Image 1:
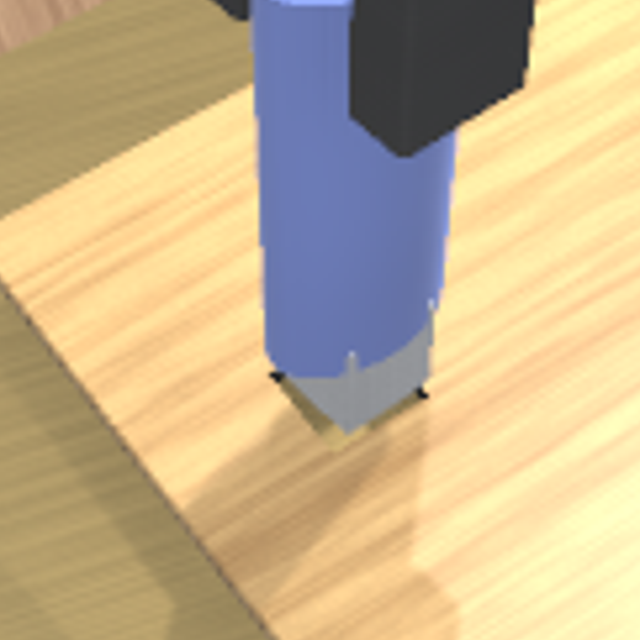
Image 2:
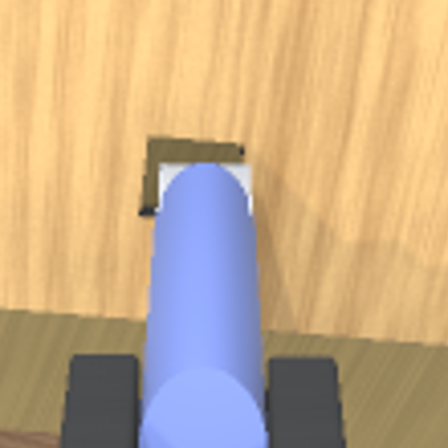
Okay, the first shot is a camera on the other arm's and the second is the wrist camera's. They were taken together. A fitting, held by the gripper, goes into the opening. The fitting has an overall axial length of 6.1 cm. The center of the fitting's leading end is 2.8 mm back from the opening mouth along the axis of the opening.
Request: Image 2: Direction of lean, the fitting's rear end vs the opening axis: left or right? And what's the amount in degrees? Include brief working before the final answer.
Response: Leading end at (205, 197)
50 mm back along its center line: (203, 402)
If it were straight, that would be at (216, 439)
The difference has a component of 11.5 px left
At about 8.91 px/mm, that's 11.5 / 8.91 = 1.3 mm
Its rear end leans asin(1.3 / 50) = 1° that way, so its leading end points right
Answer: left, 1°

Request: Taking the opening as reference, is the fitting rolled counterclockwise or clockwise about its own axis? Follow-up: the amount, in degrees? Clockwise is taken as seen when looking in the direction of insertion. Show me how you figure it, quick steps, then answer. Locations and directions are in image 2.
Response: Across its leading end, its midline runs from (168, 197) to (241, 198)
Matched to the opening, that would run from (168, 193) to (241, 201)
So it's rolled about 6° counterclockwise
Answer: counterclockwise, 6°

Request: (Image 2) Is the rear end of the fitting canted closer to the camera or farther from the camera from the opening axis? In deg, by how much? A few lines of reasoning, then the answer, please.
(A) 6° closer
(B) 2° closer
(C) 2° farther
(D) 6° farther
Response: If it were straight, the fitting would be seen about 33° from end-on
It's seen about 27° from end-on
Its rear end leans 33 - 27 = 6° closer to the camera, so its leading end points farther from the camera
Answer: A

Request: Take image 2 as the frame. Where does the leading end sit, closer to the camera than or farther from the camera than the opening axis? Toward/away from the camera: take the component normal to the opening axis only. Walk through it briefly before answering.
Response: Image 2: leading end at (205, 197), opening at (191, 181)
Image 1: leading end at (352, 385), opening at (348, 384)
Let g be the gap along the axis, d the offset away from image 2's camera, and s the offset to the right in image 2
s ≈ 1.8 mm
In image 2 it looks 2.3 mm out along the axis: 0.53 g + 0.85 d - 0.01 s = 2.3
In image 1 it looks -0.1 mm out along the axis: 0.55 g - 0.53 d - 0.64 s = -0.1
Solving: g = 2.8 mm, d = 1.0 mm
Answer: farther
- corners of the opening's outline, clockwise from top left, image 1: (268, 373), (363, 318), (429, 395), (333, 453)
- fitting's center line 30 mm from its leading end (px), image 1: (358, 192)
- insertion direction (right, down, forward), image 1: [0.00, 0.44, 0.90]
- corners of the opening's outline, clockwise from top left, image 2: (148, 135), (244, 144), (232, 225), (138, 216)
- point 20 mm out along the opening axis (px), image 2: (194, 266)
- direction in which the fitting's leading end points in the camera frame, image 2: [-0.02, -0.56, 0.83]
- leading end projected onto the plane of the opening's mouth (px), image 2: (204, 186)
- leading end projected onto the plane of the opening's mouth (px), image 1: (353, 399)
